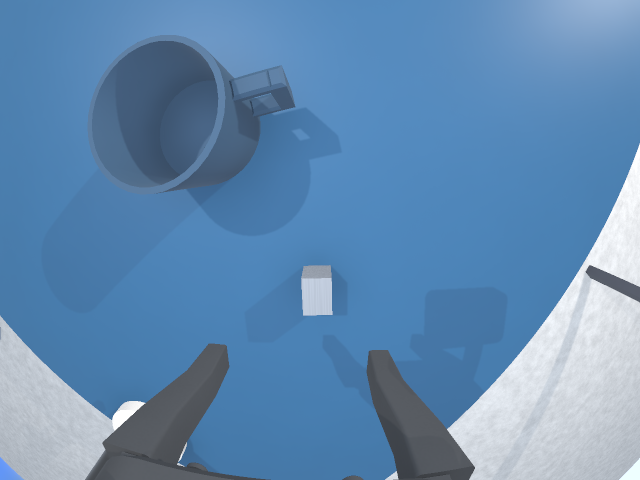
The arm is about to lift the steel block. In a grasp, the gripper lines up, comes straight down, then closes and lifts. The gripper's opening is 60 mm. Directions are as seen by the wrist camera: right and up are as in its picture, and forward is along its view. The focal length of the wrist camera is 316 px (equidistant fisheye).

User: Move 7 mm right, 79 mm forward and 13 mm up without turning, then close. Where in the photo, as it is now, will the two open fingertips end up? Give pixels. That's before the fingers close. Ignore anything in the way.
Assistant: (270, 296) and (360, 299)

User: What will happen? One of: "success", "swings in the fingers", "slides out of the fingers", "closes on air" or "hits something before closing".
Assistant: closes on air

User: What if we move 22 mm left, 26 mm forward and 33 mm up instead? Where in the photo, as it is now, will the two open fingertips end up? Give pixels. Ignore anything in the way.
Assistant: (198, 274) and (315, 278)

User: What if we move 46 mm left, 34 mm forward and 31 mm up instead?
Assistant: (165, 274) and (269, 280)

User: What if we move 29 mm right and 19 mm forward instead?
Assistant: (296, 345) and (418, 344)

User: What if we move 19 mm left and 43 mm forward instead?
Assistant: (216, 328) and (321, 333)
